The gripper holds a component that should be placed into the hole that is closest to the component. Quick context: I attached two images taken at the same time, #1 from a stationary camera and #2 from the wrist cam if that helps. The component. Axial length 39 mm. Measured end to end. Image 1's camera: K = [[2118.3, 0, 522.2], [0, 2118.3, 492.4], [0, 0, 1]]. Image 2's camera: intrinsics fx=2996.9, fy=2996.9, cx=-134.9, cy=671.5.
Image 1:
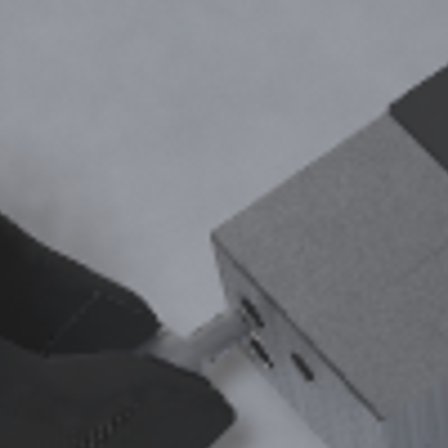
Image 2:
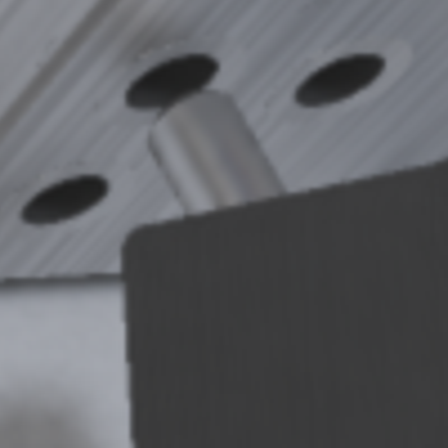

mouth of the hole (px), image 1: [252, 313]
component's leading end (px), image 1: [242, 320]
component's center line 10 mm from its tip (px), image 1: [189, 356]
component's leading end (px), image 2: [184, 112]
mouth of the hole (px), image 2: [171, 82]
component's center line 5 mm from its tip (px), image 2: [223, 180]
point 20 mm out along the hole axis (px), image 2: [293, 389]
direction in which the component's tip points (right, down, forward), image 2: [-0.40, -0.84, 0.37]
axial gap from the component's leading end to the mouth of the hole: 2.1 mm
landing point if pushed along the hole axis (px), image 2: [172, 81]
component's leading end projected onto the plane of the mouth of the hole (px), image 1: [252, 312]
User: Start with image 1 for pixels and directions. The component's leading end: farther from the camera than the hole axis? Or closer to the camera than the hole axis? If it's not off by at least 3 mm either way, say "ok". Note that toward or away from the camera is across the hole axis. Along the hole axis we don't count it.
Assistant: ok
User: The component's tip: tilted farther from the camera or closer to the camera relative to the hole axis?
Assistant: farther
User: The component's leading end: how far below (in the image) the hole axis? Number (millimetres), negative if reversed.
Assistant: 0.0
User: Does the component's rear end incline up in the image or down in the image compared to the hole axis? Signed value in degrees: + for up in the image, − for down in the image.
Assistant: 1
